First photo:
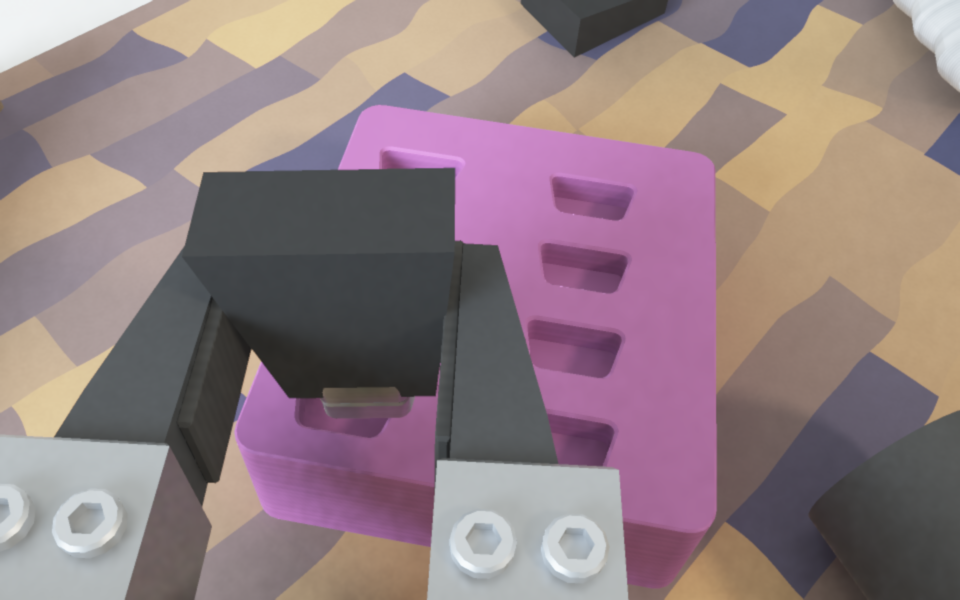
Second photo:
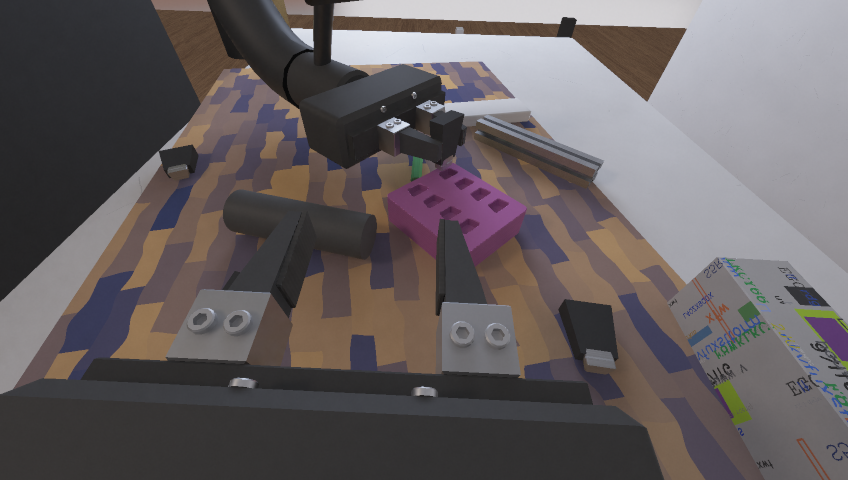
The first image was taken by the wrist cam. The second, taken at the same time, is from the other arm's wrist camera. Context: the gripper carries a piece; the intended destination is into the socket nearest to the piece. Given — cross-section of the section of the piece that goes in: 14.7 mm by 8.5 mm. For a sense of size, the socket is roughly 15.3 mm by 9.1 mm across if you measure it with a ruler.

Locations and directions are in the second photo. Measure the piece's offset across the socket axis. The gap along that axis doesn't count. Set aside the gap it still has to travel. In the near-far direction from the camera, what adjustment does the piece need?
Move it farther from the camera.
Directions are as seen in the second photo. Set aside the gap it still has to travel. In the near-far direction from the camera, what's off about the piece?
It's too near the camera.
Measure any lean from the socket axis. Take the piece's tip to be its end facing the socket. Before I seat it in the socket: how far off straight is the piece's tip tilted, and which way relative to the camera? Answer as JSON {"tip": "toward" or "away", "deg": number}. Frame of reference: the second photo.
{"tip": "toward", "deg": 4}
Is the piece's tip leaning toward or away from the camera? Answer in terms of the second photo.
It's leaning toward the camera.
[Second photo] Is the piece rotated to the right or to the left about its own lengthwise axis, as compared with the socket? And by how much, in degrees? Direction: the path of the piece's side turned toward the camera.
10 deg right
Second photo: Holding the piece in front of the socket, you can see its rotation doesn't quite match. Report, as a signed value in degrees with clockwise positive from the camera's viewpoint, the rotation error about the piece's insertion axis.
-10 degrees
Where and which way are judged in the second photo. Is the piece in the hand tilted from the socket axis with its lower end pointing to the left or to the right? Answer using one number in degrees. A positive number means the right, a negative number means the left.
0
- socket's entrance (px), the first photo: (345, 403)
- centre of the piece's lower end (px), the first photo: (370, 392)
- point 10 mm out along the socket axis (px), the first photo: (339, 367)
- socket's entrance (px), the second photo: (447, 173)
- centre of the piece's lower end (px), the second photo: (442, 166)
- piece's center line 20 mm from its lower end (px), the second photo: (445, 141)
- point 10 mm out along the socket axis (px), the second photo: (449, 162)
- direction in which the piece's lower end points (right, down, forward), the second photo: [-0.04, 0.74, 0.68]
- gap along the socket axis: 7.6 mm
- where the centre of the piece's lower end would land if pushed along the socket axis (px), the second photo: (442, 174)
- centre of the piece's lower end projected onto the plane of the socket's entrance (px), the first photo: (373, 419)
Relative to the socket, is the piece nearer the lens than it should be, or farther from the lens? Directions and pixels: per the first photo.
Nearer
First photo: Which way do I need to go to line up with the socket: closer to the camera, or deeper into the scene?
Deeper into the scene.
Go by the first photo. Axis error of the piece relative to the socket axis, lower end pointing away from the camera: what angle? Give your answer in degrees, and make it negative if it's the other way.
1
